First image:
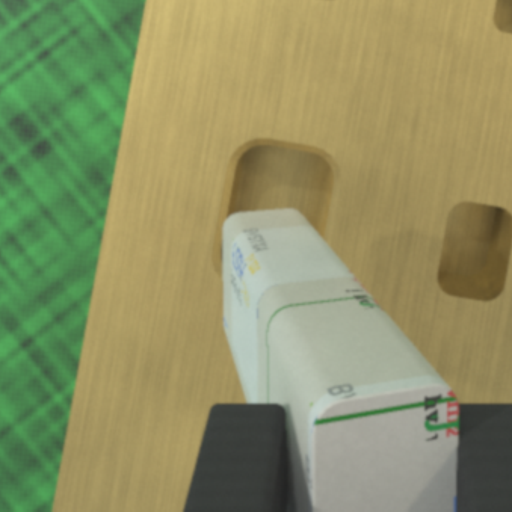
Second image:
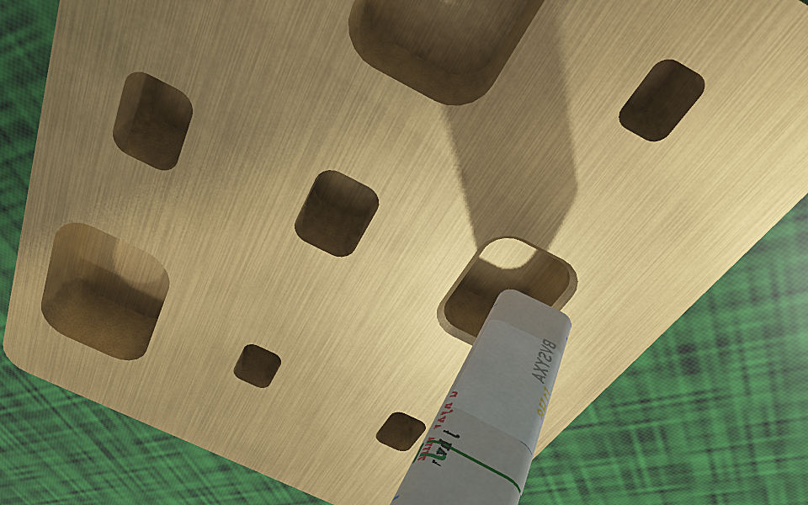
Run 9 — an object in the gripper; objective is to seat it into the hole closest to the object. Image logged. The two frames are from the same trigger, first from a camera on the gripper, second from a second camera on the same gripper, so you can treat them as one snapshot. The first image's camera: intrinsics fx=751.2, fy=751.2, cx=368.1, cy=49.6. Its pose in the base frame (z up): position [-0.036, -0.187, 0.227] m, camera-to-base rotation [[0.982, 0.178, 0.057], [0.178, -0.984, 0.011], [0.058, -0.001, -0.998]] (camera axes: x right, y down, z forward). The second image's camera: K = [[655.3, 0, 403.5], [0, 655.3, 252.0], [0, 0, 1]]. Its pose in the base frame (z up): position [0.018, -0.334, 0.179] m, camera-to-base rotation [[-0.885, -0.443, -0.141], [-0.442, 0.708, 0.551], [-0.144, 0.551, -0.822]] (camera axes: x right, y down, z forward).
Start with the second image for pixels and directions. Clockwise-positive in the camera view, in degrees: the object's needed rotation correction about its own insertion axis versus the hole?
10.8°
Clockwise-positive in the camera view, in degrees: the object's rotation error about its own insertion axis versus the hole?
-10.8°
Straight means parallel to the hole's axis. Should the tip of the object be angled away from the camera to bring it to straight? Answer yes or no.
no
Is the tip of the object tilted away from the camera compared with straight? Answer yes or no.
yes
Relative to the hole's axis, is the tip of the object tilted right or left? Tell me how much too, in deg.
right, 12.5 degrees
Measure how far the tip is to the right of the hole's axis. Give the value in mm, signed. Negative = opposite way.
3.5
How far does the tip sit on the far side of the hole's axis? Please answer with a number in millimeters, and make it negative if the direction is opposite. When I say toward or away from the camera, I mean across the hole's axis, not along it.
-5.8
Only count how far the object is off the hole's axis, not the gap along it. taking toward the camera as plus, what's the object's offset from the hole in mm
+5.8 mm
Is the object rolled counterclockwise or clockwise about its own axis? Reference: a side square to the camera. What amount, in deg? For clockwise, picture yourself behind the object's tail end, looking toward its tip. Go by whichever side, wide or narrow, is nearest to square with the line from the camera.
clockwise, 3.7 degrees
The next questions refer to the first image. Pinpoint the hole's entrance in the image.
[276, 218]
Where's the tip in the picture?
[264, 272]
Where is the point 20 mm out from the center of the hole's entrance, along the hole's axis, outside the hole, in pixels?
[271, 236]
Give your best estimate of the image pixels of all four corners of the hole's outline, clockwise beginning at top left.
[239, 140], [338, 158], [314, 294], [214, 278]
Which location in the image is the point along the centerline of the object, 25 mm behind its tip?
[286, 314]
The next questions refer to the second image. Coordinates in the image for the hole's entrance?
[504, 299]
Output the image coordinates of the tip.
[517, 345]
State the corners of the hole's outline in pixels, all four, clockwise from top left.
[498, 233], [581, 276], [510, 358], [434, 321]
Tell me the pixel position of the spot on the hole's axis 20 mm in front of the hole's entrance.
[503, 346]
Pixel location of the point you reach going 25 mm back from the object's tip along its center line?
[492, 406]
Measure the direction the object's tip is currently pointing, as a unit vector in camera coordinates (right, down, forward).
[0.36, -0.41, 0.84]
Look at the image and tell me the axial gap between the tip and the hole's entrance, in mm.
26.1 mm
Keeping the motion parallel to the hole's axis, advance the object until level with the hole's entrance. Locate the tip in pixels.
[517, 283]
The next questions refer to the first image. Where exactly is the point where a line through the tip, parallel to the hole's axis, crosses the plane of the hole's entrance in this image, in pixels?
[272, 243]
